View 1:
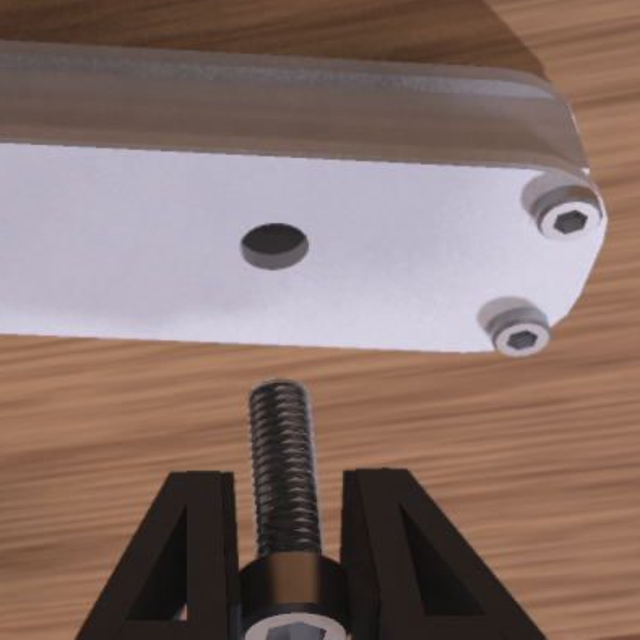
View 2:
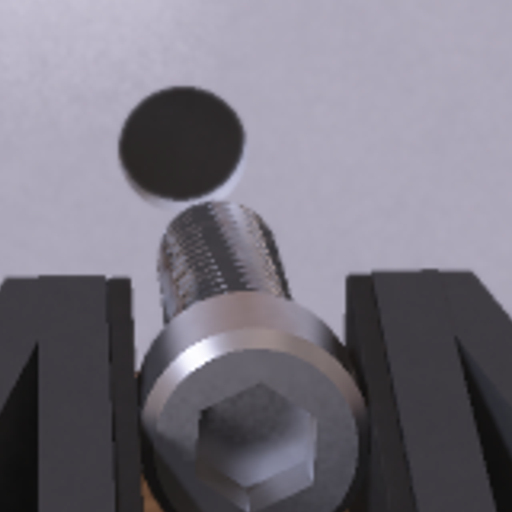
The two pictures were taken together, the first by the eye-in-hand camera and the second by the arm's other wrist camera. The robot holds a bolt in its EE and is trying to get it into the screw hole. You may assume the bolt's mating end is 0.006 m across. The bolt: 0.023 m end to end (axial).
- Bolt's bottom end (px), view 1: [278, 395]
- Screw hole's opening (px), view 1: [274, 247]
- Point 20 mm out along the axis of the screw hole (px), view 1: [286, 406]
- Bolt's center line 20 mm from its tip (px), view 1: [292, 596]
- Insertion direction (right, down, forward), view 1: [-0.01, -0.69, 0.73]
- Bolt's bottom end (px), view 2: [216, 256]
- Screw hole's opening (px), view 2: [182, 149]
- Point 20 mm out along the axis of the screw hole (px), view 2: [204, 264]
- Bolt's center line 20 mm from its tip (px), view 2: [249, 414]
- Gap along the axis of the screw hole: 18.8 mm
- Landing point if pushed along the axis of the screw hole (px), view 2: [194, 149]
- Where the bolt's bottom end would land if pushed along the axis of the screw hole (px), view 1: [268, 246]

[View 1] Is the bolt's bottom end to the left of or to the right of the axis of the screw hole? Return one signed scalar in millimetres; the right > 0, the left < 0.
-0.6

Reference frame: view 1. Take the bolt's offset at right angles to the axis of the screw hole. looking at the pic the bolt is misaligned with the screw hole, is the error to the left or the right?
to the left
